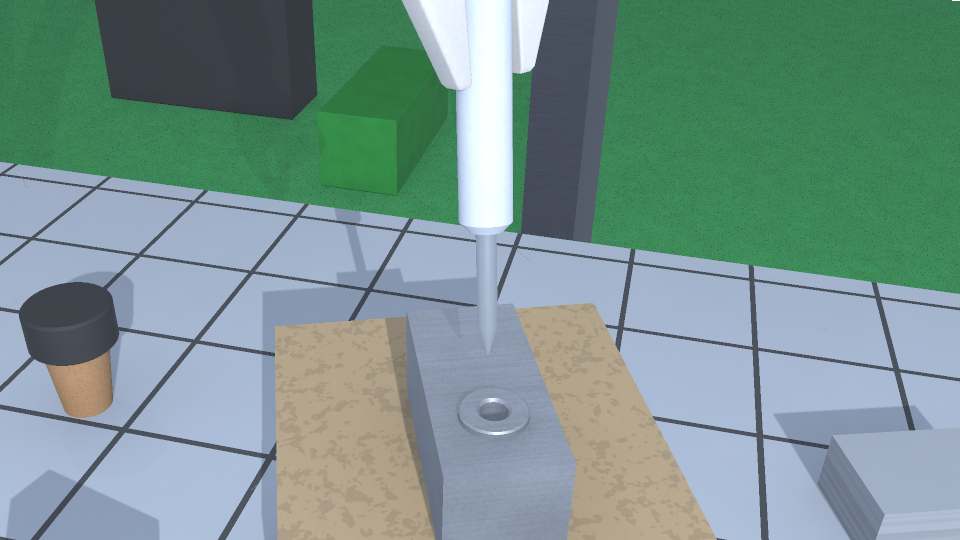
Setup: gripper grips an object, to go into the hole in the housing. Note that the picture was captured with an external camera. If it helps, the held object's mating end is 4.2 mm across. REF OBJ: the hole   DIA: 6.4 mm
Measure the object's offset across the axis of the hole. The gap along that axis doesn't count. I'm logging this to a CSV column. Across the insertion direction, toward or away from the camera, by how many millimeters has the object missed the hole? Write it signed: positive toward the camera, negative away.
-3
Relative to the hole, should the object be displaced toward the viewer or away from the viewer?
Toward the viewer
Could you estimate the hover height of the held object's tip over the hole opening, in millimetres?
12
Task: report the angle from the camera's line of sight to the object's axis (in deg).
69
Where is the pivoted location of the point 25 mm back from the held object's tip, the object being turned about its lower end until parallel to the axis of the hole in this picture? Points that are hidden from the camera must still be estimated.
[493, 250]
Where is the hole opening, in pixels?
[494, 409]
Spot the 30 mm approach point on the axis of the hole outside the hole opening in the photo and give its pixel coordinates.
[501, 290]
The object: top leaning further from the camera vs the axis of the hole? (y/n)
yes
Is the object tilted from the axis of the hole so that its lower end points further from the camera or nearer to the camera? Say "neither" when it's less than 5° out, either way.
nearer
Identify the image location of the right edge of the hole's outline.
[509, 410]
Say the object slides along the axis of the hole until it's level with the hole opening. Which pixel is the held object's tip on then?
[485, 399]
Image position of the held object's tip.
[487, 353]
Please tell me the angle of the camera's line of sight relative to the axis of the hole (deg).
50
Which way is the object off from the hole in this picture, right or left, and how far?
Left, 2 mm
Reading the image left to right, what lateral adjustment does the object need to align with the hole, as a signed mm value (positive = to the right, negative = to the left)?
+2 mm
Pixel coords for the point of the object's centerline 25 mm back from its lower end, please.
[486, 237]
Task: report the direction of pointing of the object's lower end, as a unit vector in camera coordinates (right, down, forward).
[0.02, 0.96, 0.28]
